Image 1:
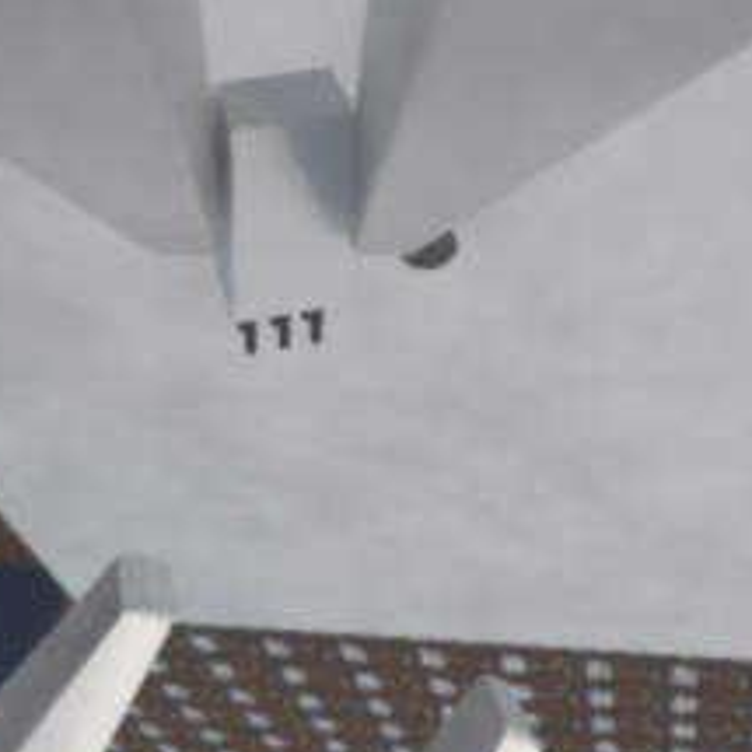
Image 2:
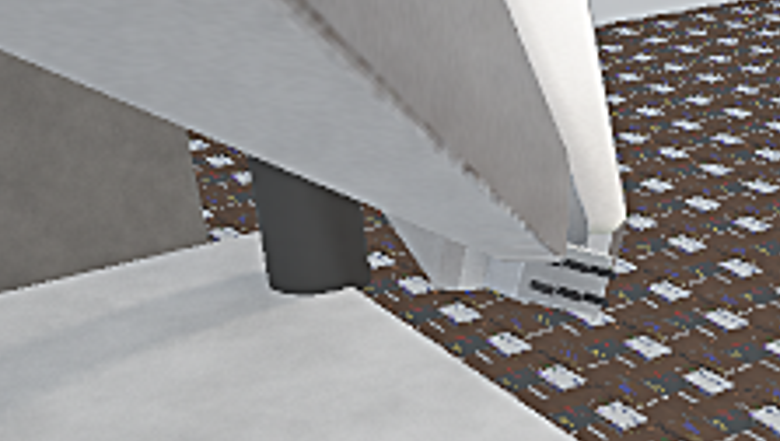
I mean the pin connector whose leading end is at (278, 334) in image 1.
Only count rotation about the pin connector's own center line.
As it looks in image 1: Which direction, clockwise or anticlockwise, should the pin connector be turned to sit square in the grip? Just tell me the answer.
Clockwise
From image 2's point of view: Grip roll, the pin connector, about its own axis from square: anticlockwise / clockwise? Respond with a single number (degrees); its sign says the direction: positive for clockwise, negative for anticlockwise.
15
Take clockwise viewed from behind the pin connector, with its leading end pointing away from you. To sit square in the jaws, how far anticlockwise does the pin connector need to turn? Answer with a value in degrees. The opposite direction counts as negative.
-15
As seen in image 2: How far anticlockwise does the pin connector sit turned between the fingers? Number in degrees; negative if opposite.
-15
